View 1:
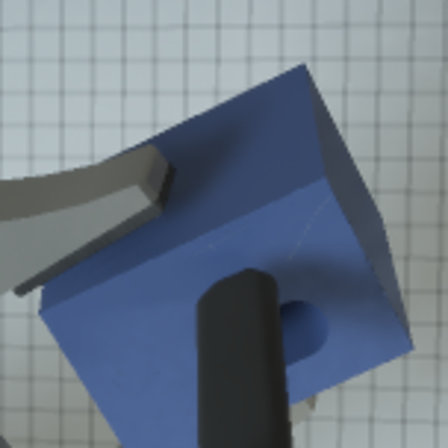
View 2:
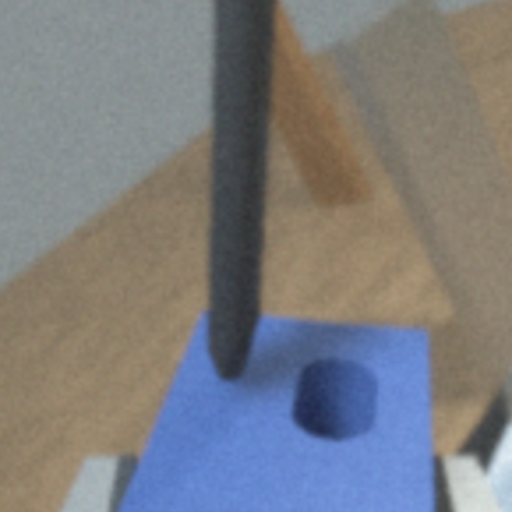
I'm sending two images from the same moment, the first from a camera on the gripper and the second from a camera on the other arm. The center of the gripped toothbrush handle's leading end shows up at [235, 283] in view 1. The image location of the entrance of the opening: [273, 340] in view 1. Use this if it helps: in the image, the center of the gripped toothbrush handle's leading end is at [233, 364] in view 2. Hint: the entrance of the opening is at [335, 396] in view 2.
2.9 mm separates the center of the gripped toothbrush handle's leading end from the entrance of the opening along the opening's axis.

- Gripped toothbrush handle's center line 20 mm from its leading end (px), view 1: [240, 360]
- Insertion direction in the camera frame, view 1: [-0.05, -0.50, 0.86]
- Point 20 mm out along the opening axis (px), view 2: [346, 227]
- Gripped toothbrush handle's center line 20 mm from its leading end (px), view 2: [239, 193]
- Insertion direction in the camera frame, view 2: [-0.02, 0.91, 0.42]
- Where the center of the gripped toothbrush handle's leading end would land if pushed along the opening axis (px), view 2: [233, 387]
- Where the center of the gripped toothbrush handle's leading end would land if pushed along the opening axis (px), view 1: [235, 273]
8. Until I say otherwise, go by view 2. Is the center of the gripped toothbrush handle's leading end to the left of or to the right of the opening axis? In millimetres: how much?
Left, 11.1 mm
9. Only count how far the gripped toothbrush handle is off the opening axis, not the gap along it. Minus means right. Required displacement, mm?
-11.1 mm
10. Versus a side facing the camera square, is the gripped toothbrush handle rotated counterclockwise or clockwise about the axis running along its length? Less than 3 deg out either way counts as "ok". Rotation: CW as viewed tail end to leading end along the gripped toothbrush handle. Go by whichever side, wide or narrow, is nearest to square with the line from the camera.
Clockwise
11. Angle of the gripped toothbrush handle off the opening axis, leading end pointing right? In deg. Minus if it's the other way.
-1
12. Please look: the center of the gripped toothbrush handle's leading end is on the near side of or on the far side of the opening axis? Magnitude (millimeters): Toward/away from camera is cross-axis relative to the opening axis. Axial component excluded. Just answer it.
Far side, 1.1 mm
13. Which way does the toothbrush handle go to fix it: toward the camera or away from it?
Toward the camera, 1.1 mm.
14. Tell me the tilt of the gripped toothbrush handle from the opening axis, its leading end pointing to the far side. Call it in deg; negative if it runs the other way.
1
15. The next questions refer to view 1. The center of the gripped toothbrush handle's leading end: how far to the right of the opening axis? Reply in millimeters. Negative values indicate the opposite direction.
-4.3
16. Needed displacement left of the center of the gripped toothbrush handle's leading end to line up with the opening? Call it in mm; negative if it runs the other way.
-4.3
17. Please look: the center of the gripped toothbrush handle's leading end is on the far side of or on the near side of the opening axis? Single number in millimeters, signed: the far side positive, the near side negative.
-10.3
